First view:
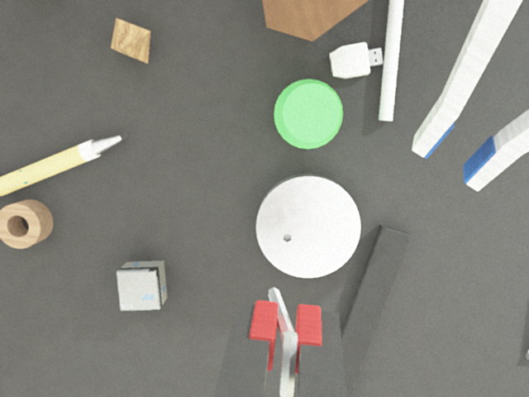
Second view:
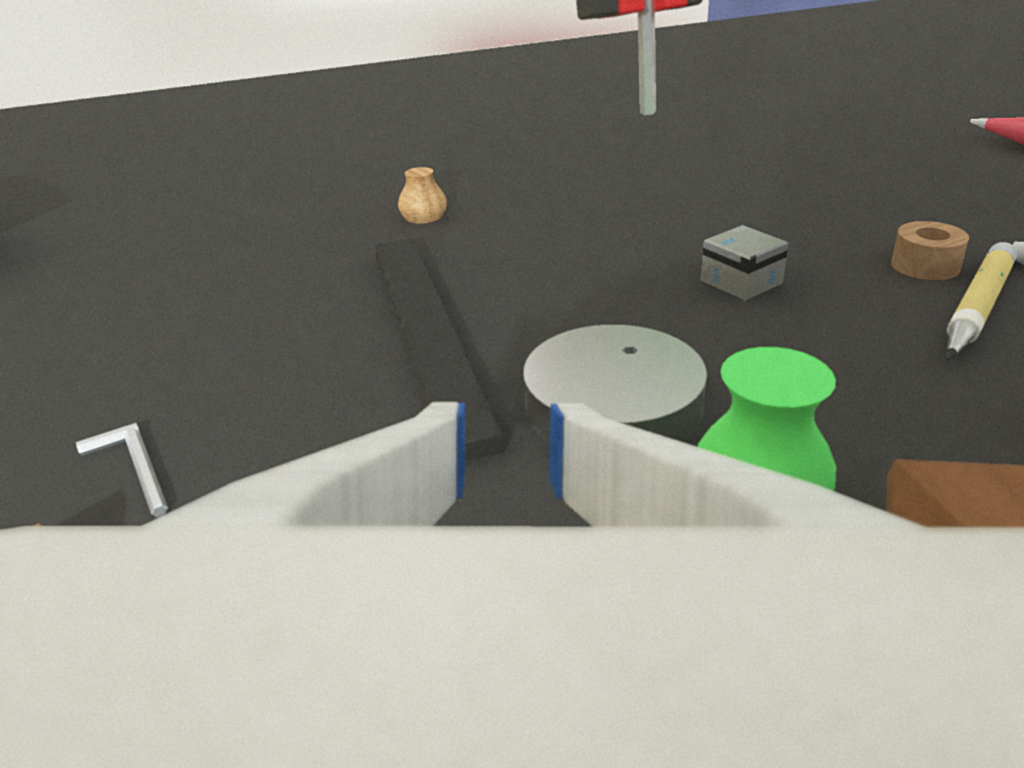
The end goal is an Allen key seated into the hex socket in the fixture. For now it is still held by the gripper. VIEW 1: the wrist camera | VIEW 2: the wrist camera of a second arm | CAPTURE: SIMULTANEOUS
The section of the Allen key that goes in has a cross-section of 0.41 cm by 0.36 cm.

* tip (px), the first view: [273, 292]
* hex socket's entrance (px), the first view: [287, 238]
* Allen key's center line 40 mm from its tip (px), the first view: [289, 339]
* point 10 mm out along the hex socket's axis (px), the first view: [287, 243]
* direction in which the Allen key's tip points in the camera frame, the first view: [-0.08, -0.10, 0.99]
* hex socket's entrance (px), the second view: [629, 350]
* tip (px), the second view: [648, 112]
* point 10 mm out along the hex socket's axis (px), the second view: [630, 320]
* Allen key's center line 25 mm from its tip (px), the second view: [646, 11]
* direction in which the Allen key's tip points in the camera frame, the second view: [0.12, 0.75, 0.65]
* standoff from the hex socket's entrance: 68.3 mm
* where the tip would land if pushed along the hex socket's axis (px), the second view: [639, 342]
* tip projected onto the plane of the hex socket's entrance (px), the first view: [276, 241]
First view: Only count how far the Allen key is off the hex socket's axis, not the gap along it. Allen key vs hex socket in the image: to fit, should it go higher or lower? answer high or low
high
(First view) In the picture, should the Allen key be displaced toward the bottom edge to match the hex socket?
No
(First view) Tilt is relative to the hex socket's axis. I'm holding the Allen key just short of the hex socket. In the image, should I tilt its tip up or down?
Up
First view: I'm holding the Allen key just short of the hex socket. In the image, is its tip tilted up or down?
Down
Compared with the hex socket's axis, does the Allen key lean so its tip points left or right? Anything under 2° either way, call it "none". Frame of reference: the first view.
left
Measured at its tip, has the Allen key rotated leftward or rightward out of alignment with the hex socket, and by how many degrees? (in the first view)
Leftward, 7°
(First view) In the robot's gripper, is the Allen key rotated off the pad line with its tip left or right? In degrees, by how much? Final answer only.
left, 9°
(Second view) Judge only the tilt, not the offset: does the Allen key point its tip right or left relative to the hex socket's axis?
right
